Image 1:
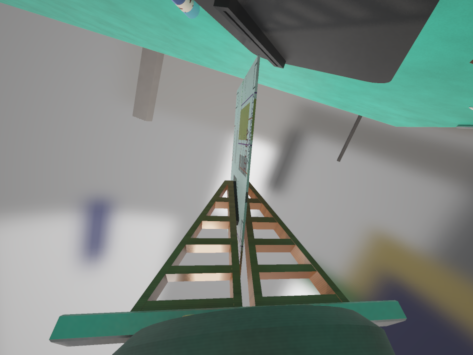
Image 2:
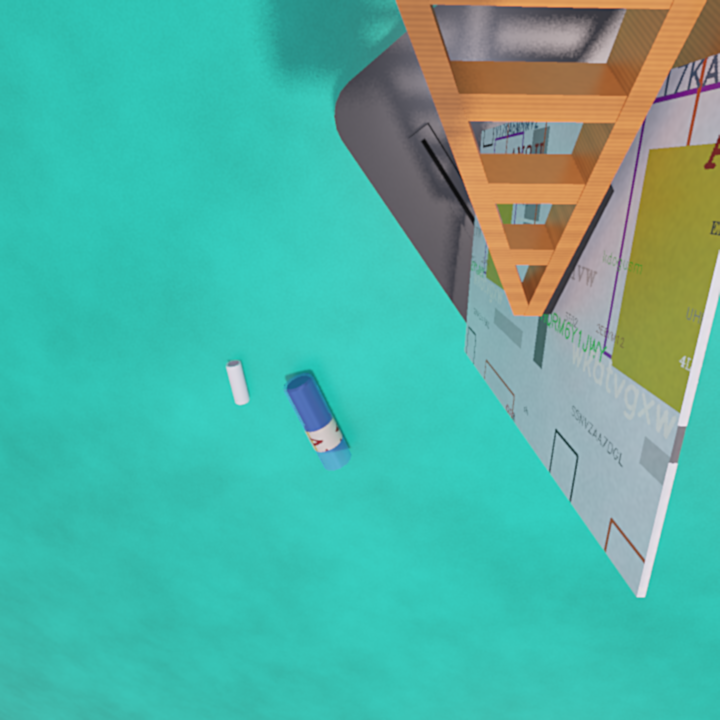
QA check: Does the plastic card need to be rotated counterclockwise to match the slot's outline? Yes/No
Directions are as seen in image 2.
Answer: Yes

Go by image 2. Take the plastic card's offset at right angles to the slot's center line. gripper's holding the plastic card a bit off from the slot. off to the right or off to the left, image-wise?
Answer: to the left

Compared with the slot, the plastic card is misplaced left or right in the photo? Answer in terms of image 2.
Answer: Left

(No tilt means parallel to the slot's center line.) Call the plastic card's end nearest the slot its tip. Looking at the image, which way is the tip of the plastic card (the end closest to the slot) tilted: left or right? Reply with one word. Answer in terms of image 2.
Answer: left

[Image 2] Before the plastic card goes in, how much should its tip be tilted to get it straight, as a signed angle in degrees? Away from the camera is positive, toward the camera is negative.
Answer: -8°

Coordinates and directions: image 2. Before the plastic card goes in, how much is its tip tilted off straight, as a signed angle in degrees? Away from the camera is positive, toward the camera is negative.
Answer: +8°

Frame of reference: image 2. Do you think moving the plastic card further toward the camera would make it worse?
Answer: No
